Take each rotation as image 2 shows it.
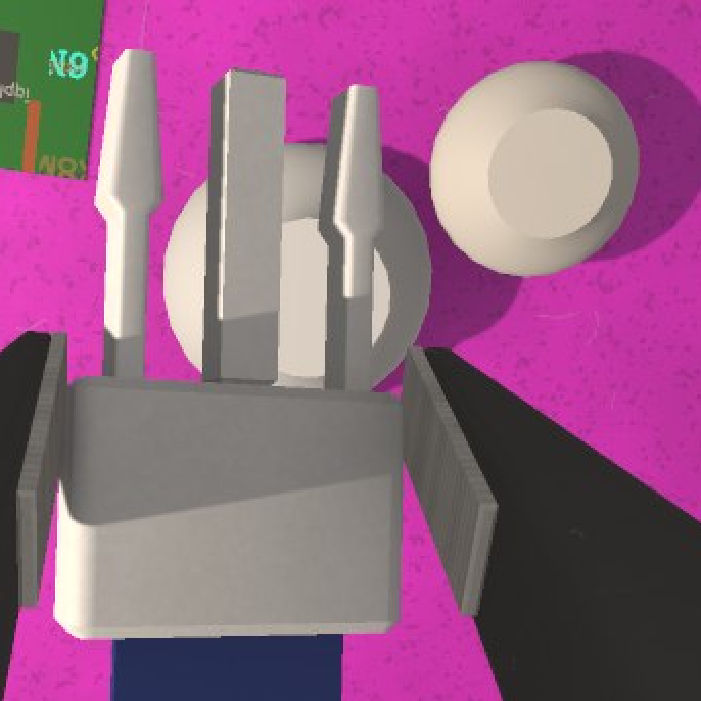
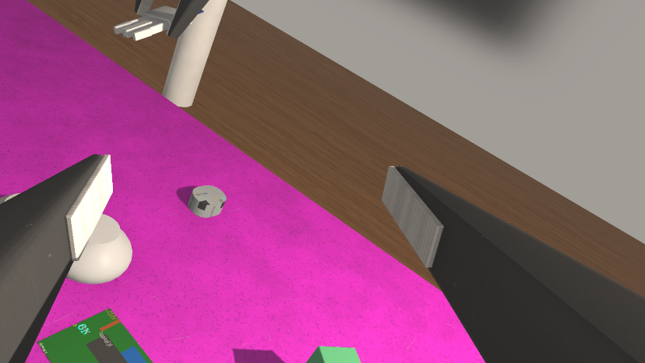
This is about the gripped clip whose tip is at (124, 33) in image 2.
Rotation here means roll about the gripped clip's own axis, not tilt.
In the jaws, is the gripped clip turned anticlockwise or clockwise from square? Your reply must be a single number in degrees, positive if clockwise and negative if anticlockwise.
-15
